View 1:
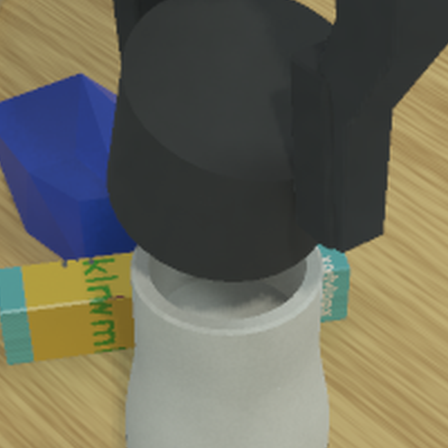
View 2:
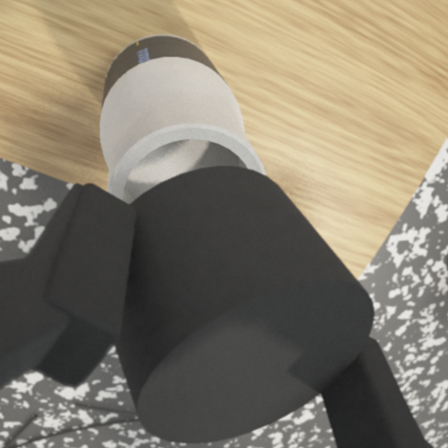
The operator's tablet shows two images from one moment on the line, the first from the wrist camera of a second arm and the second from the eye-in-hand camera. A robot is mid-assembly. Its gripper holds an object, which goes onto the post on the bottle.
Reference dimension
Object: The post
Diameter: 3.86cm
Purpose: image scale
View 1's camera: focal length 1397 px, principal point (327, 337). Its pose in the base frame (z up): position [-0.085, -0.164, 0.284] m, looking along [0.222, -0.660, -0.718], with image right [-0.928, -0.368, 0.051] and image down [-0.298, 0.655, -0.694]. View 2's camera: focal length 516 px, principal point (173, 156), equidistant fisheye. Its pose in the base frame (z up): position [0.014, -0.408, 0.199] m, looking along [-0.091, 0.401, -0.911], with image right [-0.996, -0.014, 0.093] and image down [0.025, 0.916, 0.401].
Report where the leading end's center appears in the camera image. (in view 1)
(221, 186)
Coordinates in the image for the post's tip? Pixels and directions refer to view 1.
(227, 263)
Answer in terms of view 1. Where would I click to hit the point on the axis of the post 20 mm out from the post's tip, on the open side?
(227, 186)
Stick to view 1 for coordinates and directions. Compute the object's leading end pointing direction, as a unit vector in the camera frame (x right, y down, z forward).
[-0.21, 0.50, 0.84]
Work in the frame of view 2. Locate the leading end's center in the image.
(197, 255)
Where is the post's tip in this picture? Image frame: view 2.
(189, 201)
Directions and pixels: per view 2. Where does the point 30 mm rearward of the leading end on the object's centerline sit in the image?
(262, 371)
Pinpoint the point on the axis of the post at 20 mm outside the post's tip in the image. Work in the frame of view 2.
(201, 248)
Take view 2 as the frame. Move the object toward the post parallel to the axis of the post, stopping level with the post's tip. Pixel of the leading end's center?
(186, 206)
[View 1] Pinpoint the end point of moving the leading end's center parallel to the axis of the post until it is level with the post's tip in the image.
(221, 266)
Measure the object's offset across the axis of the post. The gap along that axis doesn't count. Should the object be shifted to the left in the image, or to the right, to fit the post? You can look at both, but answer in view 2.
It should be shifted to the right.
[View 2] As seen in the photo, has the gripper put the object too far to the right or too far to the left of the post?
It has put it too far to the left.
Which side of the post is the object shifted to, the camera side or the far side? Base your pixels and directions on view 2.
The far side, 1 mm.
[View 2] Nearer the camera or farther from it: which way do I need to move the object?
Nearer the camera.
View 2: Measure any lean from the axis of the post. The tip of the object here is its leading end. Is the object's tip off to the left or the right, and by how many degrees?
The left, 11°
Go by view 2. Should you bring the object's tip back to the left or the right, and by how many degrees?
The right, 11°
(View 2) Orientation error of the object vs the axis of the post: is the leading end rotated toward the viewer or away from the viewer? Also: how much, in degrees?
toward, 11°
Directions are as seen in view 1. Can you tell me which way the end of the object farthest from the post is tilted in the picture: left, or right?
Right
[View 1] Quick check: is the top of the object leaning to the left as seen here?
No.
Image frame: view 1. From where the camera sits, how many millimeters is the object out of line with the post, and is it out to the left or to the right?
1 mm, to the left
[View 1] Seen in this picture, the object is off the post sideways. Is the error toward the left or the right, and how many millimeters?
Toward the left, 1 mm
